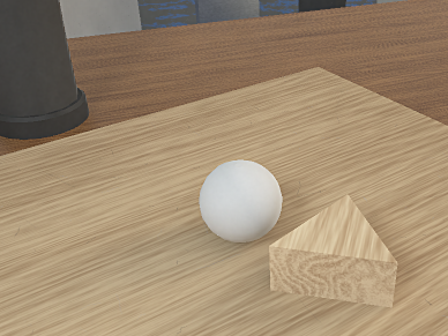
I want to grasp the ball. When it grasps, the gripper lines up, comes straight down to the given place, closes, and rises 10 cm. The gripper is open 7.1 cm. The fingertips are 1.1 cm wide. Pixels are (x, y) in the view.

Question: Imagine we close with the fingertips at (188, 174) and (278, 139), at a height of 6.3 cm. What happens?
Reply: The fingers miss it, and close on air.
